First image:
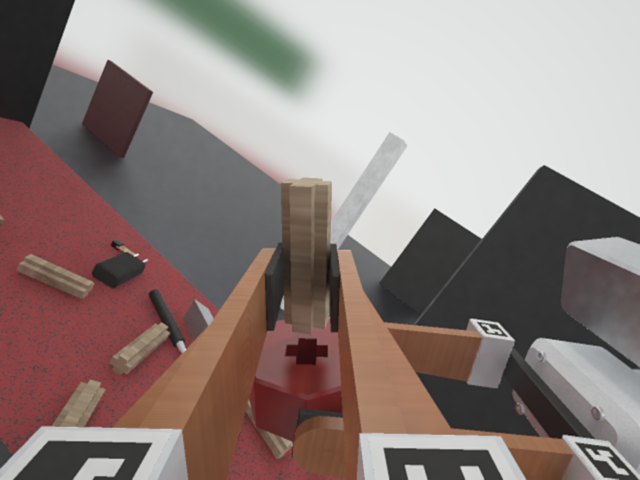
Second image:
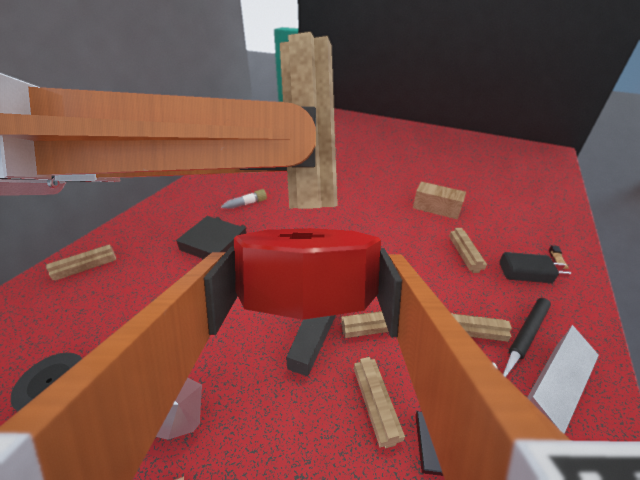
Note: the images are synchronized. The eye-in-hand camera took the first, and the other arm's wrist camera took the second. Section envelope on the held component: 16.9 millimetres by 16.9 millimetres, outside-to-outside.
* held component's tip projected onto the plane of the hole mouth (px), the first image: [306, 343]
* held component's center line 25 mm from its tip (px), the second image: [310, 138]
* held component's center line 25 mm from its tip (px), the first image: [306, 265]
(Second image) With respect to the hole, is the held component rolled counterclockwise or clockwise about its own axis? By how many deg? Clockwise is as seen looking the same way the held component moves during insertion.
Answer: 11.6° clockwise
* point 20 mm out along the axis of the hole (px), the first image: [307, 306]
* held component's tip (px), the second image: [313, 207]
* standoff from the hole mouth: 11 mm
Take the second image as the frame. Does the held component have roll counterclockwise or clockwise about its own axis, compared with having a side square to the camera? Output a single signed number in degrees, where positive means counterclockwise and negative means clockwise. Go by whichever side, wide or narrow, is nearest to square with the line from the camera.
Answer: -13.4
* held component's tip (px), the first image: [306, 320]
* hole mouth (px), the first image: [306, 350]
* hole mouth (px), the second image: [301, 235]
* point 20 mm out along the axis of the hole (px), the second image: [301, 182]
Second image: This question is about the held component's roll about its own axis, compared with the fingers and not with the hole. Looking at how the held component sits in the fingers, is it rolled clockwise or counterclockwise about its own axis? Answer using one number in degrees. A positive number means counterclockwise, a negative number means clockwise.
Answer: -11.6
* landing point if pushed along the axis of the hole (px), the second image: [313, 235]
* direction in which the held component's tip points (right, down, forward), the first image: [-0.02, 0.94, 0.33]
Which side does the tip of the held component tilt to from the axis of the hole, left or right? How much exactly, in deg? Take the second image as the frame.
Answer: 3.2° right
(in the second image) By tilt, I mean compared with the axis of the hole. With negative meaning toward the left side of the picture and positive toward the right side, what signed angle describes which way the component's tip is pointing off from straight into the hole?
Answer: +3.2°
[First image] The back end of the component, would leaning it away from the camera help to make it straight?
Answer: Yes
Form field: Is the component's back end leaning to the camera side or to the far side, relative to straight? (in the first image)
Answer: The back end leans 3.2° to the camera side.
